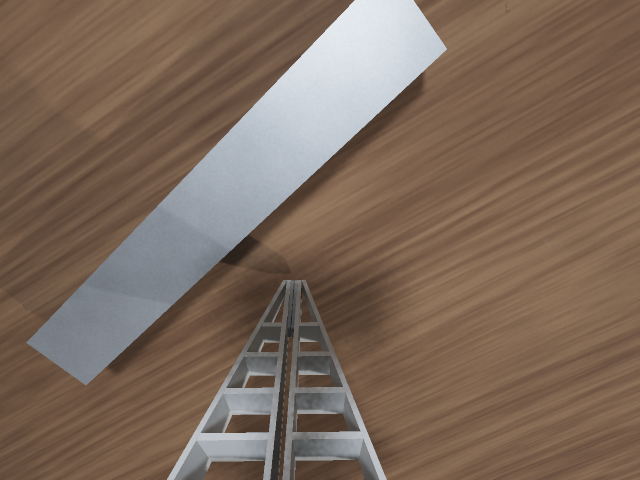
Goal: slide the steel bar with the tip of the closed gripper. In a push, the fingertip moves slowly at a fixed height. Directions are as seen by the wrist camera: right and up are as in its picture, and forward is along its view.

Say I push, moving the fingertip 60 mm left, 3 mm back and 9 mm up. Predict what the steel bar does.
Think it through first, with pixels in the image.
The push goes from (294, 284) to (147, 263).
In the image, it goes mostly left.
The center of mass is at (217, 209).
The push's line passes below the center of mass.
Pushing left, below the center of mass, turns it clockwise.
Answer: It slides, and turns clockwise by about 15° (seen from above).
